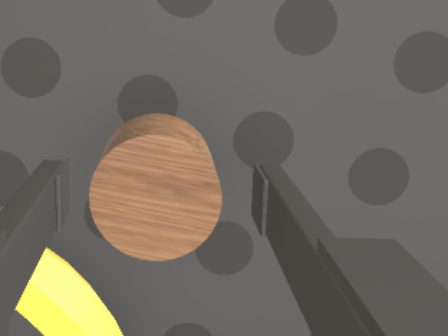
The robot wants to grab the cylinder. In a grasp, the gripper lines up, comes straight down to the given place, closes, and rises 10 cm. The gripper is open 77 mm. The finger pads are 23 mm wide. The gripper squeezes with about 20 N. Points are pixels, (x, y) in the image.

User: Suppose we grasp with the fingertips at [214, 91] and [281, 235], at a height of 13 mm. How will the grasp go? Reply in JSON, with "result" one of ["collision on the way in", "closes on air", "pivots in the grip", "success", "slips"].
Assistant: {"result": "closes on air"}
